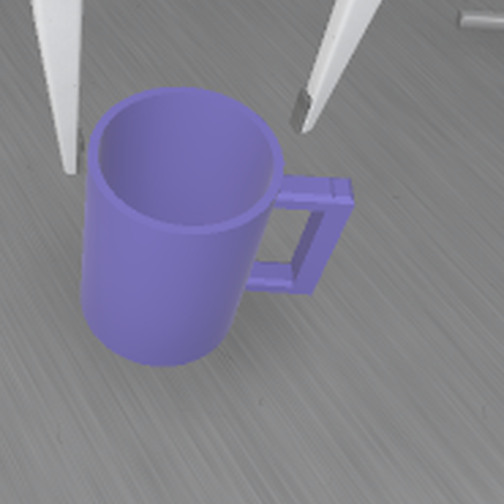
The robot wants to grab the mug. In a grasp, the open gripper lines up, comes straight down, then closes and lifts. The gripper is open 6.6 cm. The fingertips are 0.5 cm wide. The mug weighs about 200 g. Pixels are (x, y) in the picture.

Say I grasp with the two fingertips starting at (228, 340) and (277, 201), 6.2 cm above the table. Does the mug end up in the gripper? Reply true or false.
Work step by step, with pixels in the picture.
Way in: clear.
The fingers overlap it by 3.3 cm from their tips.
Width at the pads: 1.1 cm
Once gripped, the pads press on it head-on.
Weight: about 200 g
Center of mass: (184, 243), 2.7 cm horizontally from the middle of where it's gripped
The pads can hold that.
Answer: true
